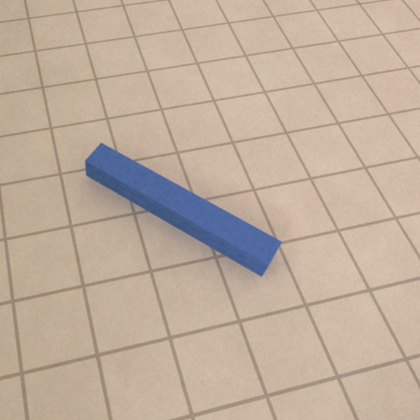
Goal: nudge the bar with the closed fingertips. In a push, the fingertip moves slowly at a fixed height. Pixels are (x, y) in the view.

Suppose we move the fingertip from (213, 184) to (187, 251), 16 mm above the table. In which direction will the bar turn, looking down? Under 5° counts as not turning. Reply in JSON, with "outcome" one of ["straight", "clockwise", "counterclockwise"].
{"outcome": "clockwise"}
